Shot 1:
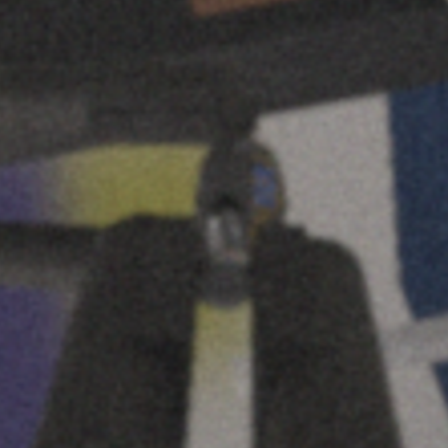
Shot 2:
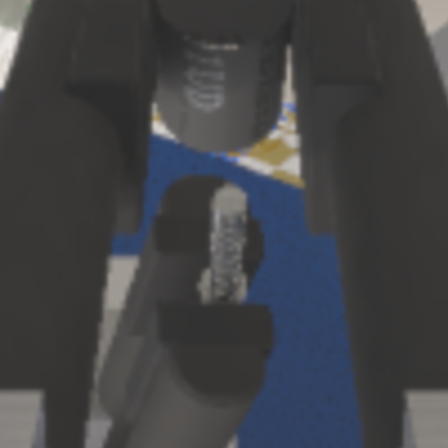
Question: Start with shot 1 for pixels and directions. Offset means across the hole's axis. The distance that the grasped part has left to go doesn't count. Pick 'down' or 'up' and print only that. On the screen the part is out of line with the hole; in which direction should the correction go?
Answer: down
